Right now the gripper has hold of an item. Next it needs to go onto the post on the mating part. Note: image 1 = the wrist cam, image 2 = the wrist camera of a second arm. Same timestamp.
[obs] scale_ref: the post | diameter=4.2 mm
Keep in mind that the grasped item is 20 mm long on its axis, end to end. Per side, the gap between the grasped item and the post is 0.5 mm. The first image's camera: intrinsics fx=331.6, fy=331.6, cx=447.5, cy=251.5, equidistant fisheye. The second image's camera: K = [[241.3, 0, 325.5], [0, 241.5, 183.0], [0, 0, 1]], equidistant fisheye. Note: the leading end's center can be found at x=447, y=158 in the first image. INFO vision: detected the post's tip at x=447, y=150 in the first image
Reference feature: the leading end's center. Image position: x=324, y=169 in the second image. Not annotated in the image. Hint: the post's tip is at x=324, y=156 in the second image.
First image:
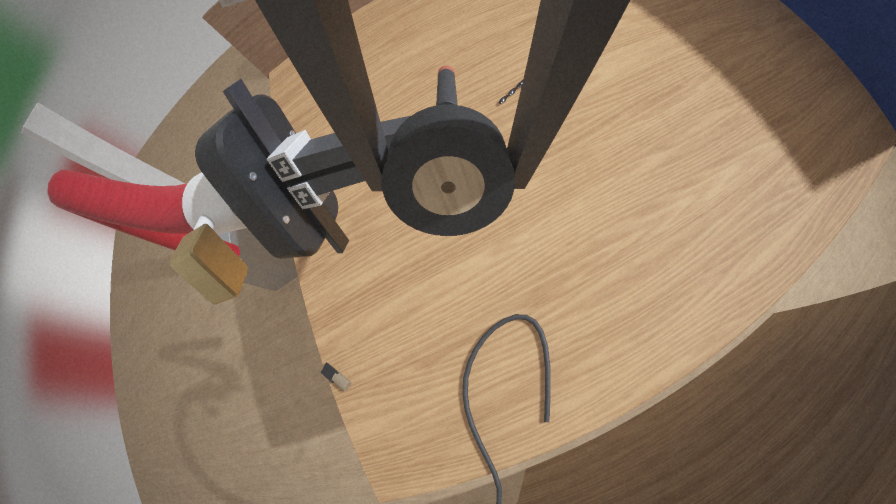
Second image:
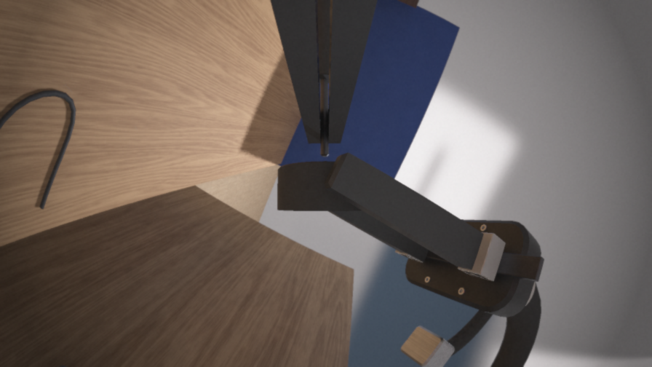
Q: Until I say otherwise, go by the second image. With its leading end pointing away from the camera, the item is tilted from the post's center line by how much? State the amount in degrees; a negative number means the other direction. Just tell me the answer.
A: 0

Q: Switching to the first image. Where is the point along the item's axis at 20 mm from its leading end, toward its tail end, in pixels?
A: x=448, y=186

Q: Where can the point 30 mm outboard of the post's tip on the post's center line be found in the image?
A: x=448, y=192

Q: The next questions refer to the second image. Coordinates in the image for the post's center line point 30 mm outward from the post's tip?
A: x=324, y=216

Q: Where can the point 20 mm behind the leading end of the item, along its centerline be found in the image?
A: x=324, y=209

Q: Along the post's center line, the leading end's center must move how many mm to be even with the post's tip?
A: 6.5 mm

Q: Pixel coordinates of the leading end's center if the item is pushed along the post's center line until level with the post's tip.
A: x=324, y=156

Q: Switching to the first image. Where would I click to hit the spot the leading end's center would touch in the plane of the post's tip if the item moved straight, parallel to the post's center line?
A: x=447, y=150
